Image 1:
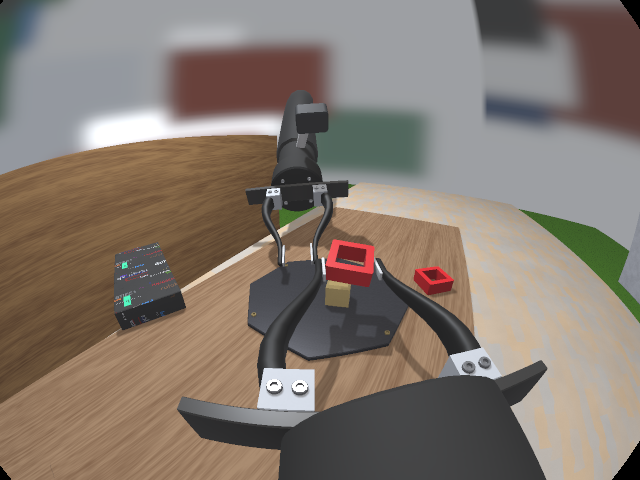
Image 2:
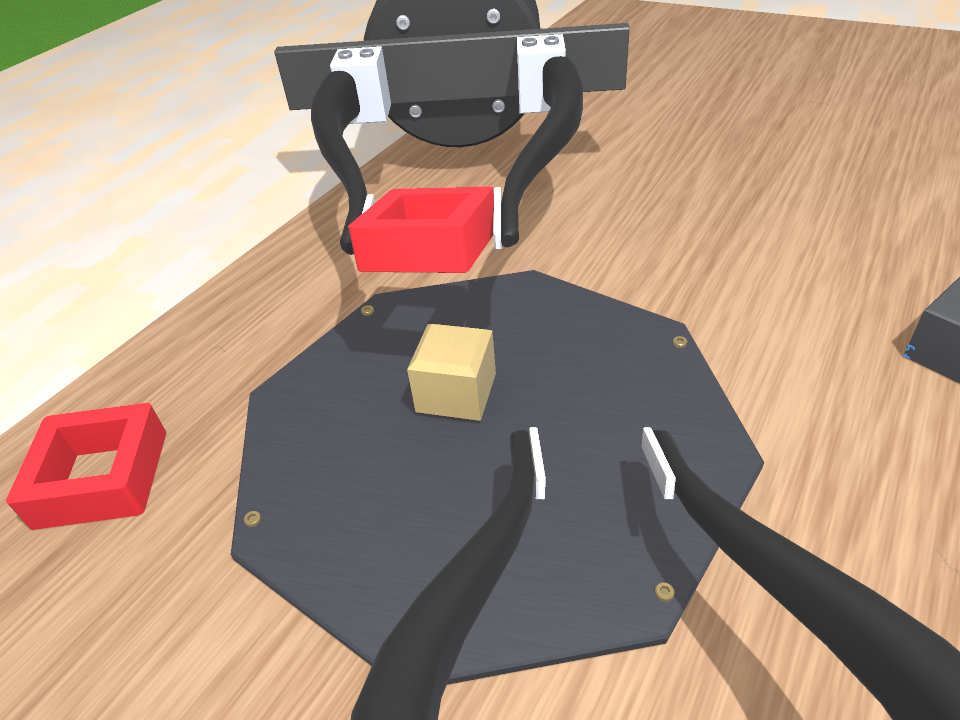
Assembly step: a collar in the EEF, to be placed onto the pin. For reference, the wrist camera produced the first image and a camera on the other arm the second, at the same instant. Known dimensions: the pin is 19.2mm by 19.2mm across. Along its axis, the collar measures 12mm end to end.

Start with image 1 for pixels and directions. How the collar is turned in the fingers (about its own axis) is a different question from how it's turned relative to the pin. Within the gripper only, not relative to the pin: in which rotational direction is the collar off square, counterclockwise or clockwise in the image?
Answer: Clockwise
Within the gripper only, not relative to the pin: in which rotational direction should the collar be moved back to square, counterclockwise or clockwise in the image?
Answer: Counterclockwise
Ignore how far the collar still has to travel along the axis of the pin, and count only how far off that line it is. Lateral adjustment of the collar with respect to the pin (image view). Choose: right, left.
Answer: Left
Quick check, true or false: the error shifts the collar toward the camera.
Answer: True
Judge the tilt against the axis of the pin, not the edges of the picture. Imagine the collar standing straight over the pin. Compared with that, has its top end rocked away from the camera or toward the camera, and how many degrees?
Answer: Toward the camera, 12 degrees.
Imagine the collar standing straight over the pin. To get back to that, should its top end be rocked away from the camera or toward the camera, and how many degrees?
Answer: Away from the camera, 12 degrees.
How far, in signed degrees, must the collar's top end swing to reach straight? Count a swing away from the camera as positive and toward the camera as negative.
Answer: +12°
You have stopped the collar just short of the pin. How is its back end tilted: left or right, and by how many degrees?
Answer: Right, 4°
